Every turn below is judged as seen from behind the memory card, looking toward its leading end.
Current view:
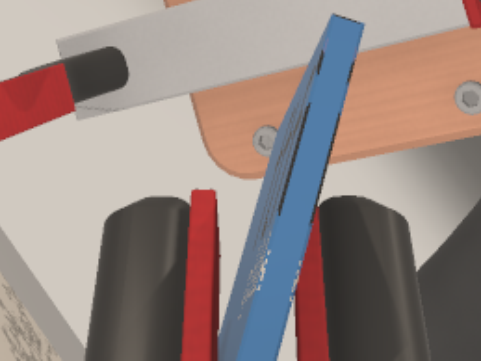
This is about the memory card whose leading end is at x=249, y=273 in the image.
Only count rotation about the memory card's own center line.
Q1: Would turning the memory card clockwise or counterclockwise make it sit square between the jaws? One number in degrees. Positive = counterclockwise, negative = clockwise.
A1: 17
